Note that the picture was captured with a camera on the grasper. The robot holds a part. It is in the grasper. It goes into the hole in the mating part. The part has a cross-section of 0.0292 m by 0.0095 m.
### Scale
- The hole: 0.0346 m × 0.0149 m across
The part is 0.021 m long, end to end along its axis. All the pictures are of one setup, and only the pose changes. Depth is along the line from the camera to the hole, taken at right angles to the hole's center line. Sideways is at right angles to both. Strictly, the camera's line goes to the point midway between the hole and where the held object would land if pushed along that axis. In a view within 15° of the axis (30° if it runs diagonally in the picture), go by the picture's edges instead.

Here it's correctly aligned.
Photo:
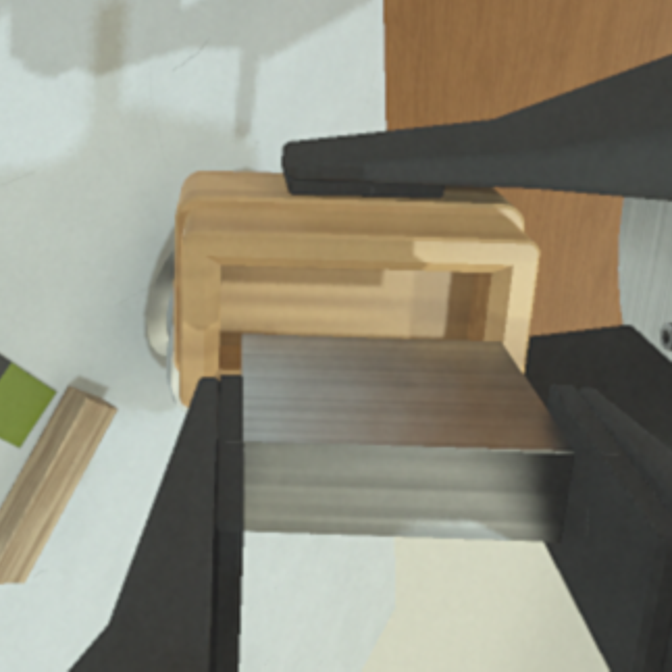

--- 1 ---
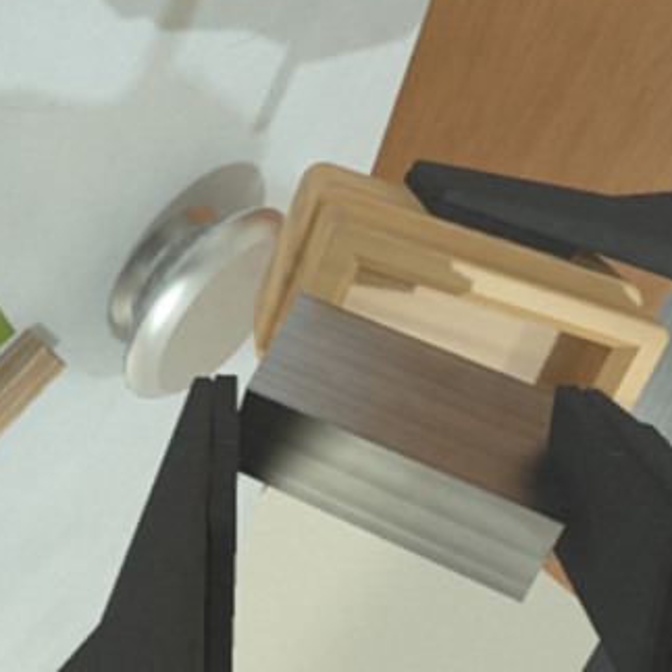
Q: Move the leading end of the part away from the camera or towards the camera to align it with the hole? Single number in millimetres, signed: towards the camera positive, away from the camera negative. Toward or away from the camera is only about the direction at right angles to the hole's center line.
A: -8.1
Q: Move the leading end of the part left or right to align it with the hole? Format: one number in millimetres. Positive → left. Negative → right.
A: -6.8
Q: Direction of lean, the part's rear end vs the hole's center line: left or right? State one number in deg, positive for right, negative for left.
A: -18
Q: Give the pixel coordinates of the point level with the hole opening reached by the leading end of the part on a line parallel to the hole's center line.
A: (392, 336)

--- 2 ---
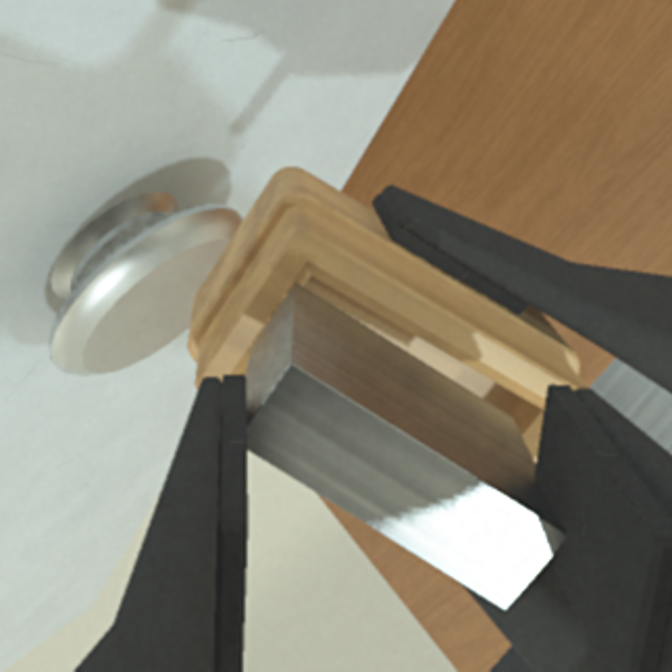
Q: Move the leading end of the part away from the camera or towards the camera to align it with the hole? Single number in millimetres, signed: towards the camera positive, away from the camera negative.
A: -6.2
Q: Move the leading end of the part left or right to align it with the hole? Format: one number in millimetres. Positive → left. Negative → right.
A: -1.3
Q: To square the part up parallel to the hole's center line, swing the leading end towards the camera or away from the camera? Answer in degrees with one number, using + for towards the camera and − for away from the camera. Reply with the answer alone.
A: 5
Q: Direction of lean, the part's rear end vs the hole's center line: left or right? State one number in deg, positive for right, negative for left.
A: -4
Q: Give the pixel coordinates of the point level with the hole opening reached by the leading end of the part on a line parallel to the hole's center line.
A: (373, 357)

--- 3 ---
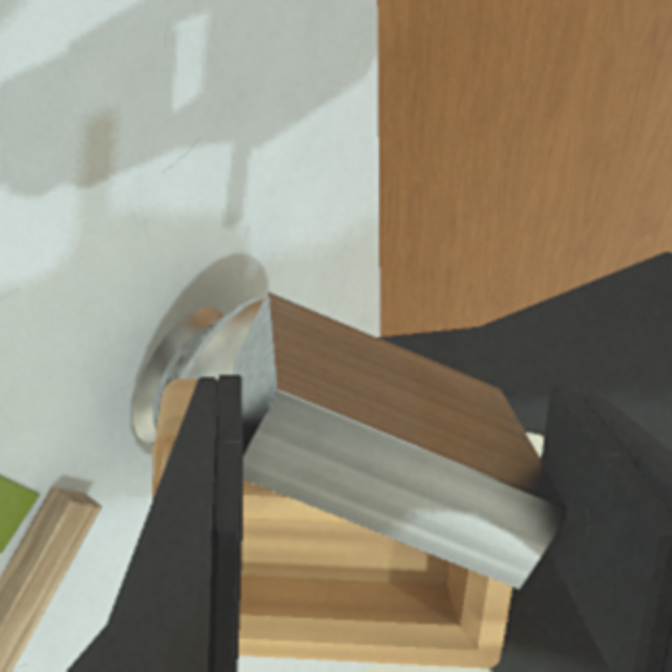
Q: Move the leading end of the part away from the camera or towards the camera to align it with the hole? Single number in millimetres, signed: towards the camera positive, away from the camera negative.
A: -28.4
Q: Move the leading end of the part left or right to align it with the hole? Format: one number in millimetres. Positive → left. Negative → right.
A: 8.9
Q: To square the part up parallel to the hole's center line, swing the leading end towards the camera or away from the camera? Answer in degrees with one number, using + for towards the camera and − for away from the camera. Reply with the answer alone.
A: 0
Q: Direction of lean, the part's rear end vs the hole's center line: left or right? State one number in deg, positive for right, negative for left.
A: 0
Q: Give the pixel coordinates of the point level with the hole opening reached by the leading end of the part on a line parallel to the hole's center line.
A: (365, 370)

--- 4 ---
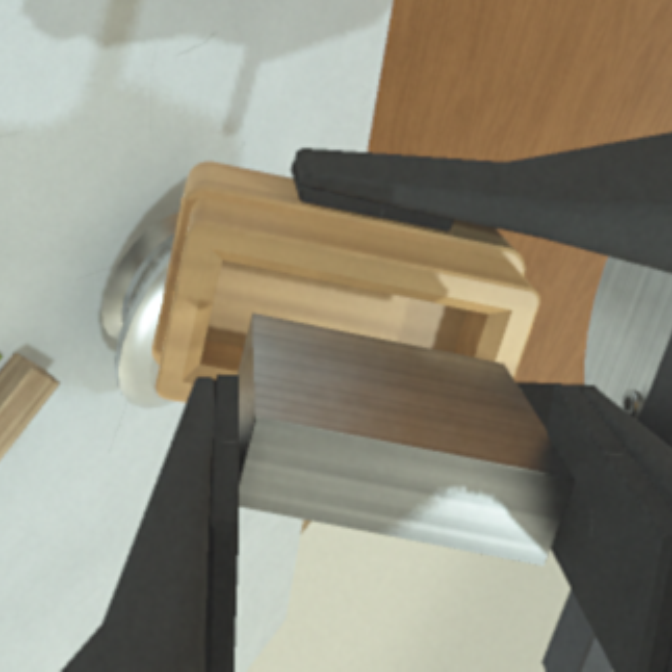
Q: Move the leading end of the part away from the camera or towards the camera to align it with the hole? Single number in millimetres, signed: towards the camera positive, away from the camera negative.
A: -1.3
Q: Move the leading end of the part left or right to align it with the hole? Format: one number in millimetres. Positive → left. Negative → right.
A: 1.9
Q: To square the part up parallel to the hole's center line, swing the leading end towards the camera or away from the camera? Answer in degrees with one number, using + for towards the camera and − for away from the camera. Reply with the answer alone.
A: 0
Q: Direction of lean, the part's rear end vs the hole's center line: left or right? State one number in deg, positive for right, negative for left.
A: 0
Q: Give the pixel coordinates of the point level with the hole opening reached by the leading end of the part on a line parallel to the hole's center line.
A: (355, 334)

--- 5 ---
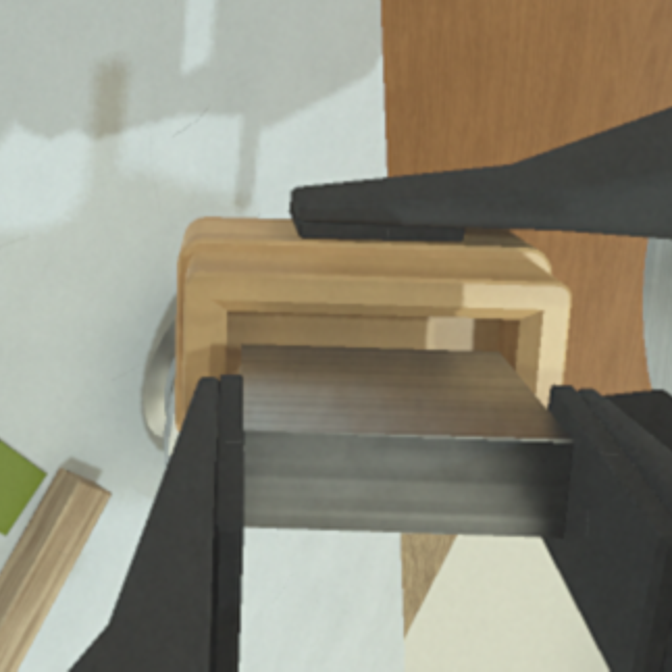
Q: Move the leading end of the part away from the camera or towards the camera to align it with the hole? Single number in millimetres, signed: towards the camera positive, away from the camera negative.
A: -0.7
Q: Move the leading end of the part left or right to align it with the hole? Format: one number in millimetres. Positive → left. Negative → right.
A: -0.8
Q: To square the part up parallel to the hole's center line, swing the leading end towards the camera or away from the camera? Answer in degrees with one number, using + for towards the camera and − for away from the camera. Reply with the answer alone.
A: 0
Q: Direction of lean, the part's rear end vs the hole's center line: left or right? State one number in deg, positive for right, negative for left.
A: 0
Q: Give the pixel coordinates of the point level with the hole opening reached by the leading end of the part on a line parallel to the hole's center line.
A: (364, 378)

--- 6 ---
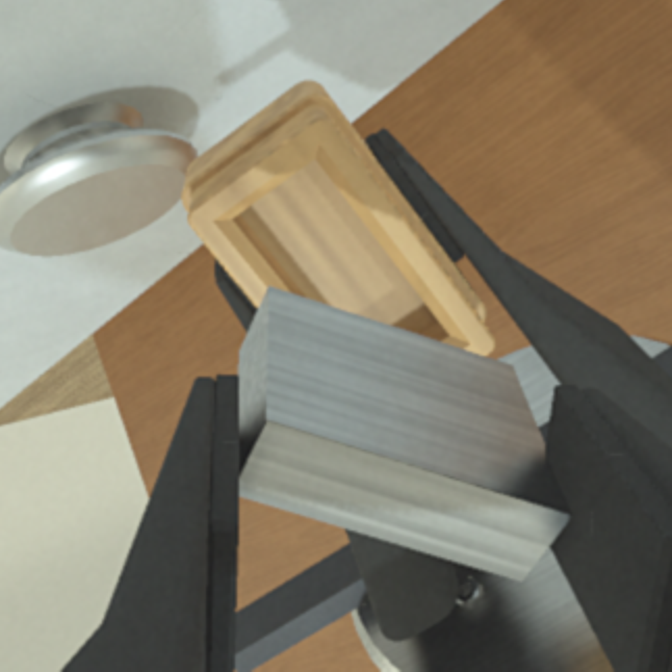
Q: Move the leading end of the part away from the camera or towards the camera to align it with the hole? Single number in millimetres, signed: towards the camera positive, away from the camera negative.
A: -2.4
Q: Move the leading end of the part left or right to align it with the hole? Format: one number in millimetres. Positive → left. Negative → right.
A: 0.8
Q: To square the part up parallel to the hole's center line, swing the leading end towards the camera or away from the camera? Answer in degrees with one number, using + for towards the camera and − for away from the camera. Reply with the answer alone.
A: -9
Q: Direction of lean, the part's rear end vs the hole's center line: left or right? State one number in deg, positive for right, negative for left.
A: -5
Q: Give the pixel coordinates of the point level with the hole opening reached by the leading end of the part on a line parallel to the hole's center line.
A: (345, 267)

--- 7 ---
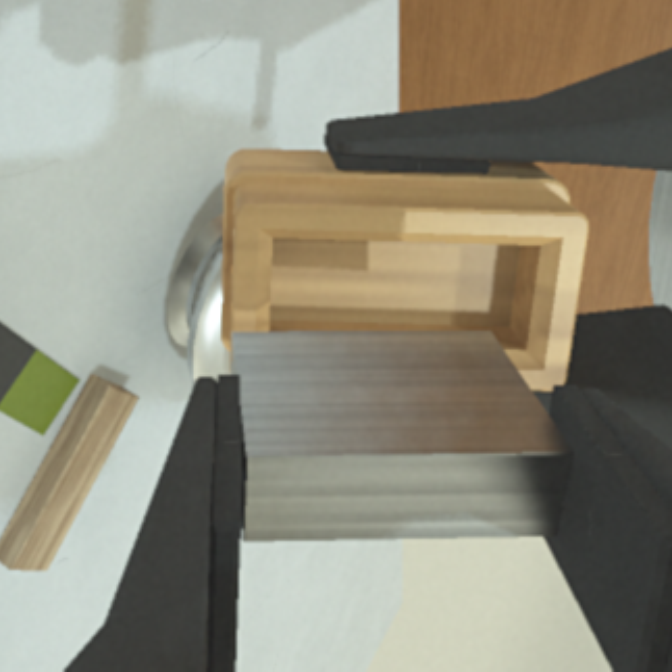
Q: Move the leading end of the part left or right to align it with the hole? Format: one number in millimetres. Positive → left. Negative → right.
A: -7.9
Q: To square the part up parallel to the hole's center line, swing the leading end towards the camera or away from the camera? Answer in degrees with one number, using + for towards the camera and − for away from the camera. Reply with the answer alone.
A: -6
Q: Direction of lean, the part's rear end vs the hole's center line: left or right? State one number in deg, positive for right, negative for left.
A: 2
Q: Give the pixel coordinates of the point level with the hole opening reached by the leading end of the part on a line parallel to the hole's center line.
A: (343, 313)
